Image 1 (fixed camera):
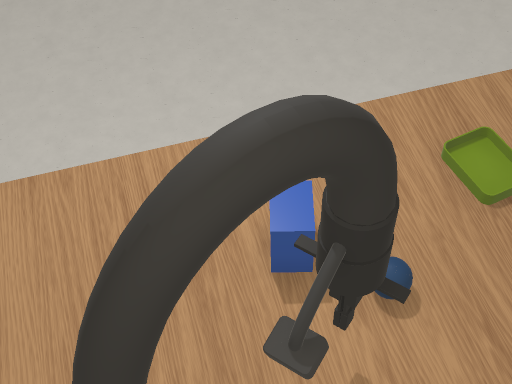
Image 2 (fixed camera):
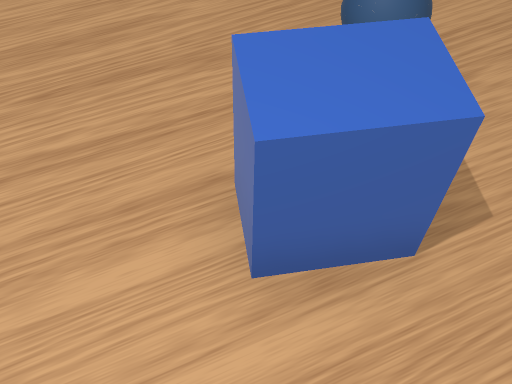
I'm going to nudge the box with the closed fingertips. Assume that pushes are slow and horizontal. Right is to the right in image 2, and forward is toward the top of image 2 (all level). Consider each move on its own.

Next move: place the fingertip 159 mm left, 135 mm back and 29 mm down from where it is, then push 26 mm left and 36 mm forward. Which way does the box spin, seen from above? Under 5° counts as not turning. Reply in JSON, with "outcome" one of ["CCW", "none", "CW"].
{"outcome": "CW"}

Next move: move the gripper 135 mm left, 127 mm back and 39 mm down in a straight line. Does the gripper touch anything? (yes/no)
yes
